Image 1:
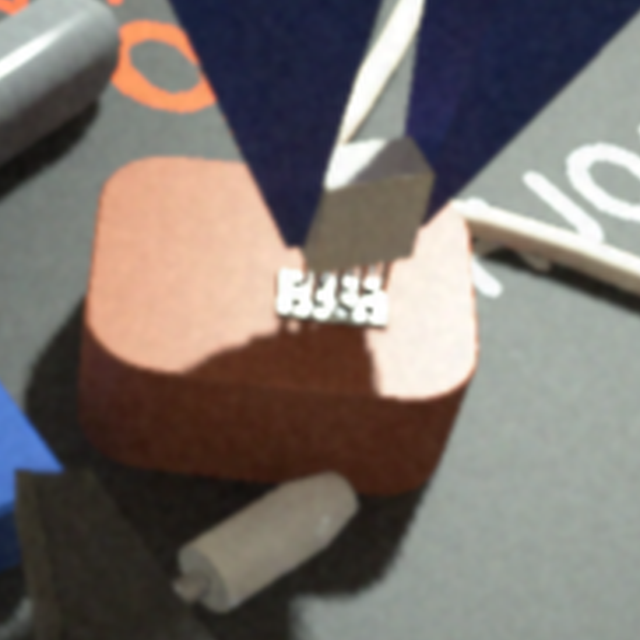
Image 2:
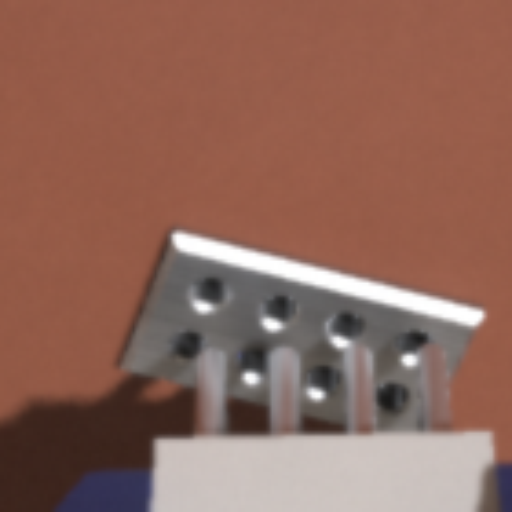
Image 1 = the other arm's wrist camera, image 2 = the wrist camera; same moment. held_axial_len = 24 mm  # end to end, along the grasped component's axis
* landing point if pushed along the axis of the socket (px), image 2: (320, 353)

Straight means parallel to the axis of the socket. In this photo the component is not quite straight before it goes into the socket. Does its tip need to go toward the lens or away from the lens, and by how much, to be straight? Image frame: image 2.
Toward the lens, 2°

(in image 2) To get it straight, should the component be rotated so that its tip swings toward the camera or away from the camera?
Toward the camera
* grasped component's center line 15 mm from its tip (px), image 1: (359, 211)
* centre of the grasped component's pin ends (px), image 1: (342, 287)
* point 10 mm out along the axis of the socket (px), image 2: (305, 499)

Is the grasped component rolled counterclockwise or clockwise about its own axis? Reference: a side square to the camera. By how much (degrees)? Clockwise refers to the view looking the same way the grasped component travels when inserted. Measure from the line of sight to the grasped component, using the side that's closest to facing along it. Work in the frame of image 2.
0 degrees
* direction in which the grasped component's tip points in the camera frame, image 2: [0.01, -0.41, 0.91]
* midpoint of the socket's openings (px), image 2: (301, 347)
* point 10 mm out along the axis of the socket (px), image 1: (344, 249)

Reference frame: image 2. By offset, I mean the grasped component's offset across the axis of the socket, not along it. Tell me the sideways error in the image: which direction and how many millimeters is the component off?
Right, 0.9 mm

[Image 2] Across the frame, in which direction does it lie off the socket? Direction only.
right
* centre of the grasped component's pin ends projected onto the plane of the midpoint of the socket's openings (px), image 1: (339, 297)
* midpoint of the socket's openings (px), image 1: (332, 296)
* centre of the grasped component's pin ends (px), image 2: (322, 386)
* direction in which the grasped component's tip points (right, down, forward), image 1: [0.01, 0.69, 0.73]
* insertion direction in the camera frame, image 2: [0.00, -0.45, 0.90]

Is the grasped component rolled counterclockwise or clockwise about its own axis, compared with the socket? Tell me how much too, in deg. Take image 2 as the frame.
20 degrees counterclockwise

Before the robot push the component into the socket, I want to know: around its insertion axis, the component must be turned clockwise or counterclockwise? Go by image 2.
Clockwise
